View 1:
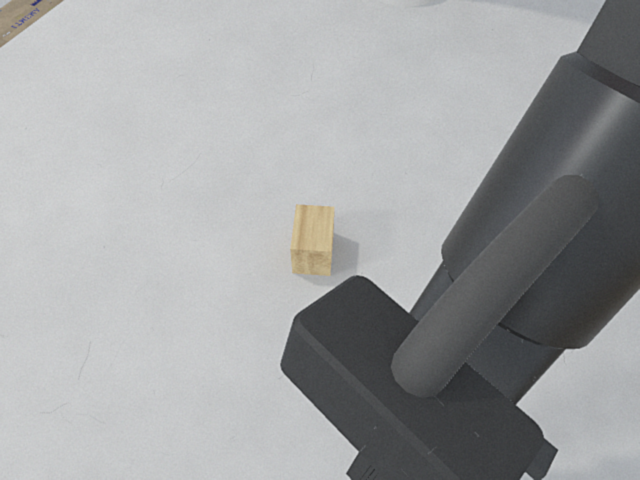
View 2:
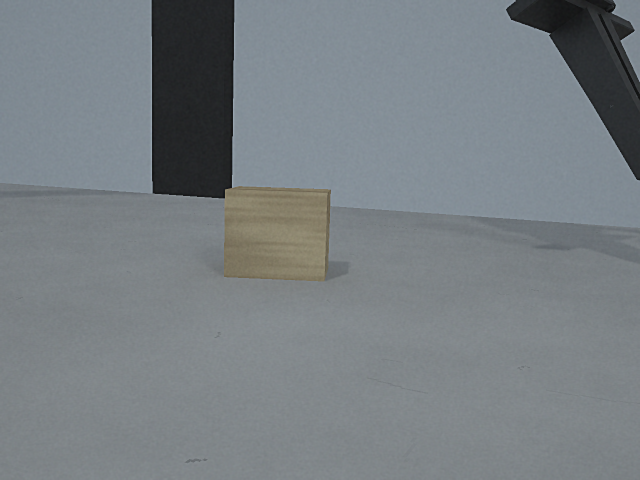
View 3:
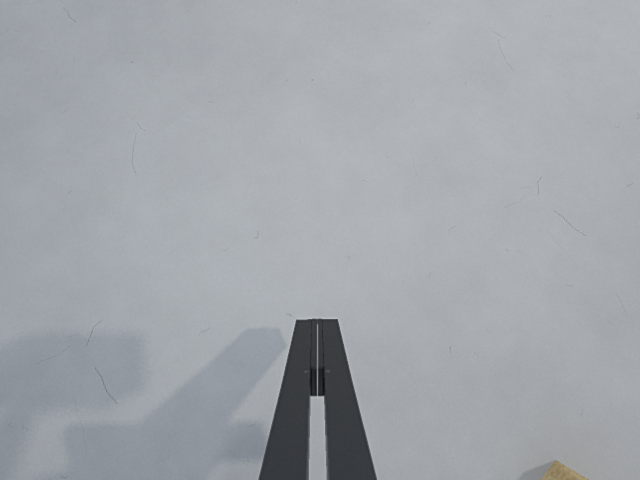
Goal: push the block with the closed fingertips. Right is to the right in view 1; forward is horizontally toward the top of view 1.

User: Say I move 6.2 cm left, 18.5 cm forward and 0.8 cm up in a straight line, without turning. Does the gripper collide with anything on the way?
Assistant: No
